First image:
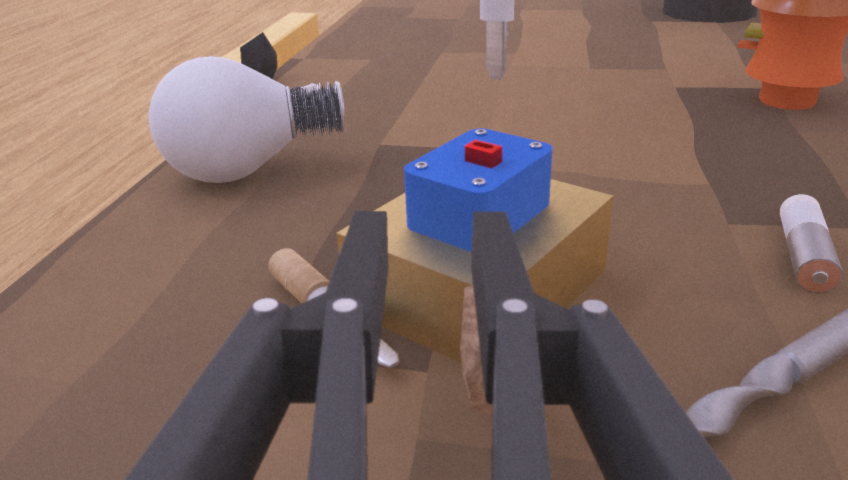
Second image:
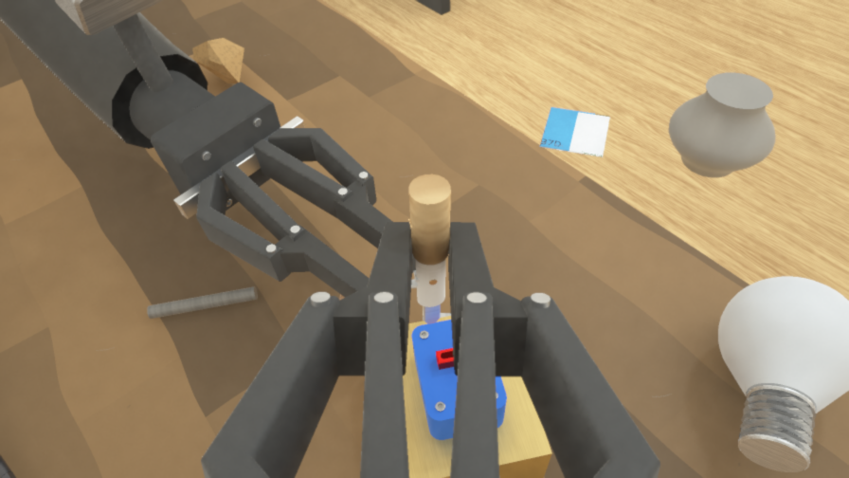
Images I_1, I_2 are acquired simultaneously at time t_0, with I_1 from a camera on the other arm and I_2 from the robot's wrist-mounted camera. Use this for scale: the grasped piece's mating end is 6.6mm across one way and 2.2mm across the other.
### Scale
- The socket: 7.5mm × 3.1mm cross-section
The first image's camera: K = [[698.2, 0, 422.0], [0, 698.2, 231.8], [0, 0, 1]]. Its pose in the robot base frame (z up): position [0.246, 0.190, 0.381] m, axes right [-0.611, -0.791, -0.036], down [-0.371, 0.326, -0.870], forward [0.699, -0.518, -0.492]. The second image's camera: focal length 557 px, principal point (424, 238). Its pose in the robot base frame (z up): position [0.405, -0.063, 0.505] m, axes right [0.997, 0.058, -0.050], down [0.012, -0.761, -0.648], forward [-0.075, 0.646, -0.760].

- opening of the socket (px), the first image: (483, 145)
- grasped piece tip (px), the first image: (496, 78)
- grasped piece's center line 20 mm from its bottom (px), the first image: (496, 8)
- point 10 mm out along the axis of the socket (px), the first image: (483, 115)
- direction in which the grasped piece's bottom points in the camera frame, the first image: [0.04, 0.89, 0.46]
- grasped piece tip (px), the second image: (431, 322)
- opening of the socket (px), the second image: (449, 354)
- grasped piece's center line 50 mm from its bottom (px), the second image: (430, 241)
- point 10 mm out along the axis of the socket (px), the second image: (448, 342)
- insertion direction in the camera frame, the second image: [0.05, 0.65, 0.76]
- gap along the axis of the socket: 23 mm
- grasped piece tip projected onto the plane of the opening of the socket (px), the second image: (433, 351)
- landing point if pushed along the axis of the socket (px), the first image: (495, 152)
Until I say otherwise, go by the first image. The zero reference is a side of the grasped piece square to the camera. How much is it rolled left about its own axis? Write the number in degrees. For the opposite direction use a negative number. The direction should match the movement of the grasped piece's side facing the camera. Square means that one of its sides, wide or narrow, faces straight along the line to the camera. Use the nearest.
32.0
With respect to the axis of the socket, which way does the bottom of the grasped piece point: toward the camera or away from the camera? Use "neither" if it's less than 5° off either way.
neither
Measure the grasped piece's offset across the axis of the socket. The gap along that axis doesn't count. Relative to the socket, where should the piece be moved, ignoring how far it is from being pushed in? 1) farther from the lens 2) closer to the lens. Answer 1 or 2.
1
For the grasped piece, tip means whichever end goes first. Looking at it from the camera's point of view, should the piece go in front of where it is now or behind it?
behind
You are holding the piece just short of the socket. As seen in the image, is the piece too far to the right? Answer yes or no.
Yes
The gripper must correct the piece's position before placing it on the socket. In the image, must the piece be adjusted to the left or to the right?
To the left
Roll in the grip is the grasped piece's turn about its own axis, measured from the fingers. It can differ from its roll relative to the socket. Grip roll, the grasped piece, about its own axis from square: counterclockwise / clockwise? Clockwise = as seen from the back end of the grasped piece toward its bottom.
counterclockwise
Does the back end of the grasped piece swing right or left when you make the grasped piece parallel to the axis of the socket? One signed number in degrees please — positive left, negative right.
-0.4
